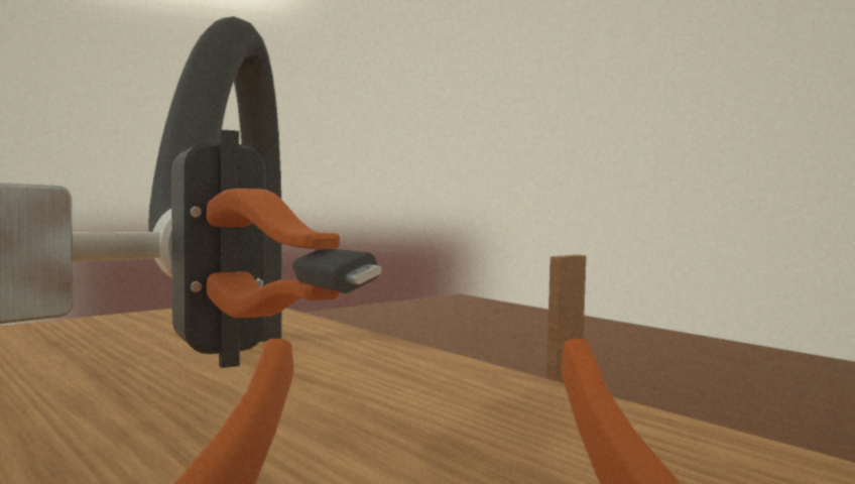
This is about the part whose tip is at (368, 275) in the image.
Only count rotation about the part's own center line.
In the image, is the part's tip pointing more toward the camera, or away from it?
toward
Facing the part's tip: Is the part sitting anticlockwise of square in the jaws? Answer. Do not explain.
yes
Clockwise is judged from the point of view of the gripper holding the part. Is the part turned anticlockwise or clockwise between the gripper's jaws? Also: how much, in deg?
clockwise, 23 degrees
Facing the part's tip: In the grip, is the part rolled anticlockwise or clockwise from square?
anticlockwise
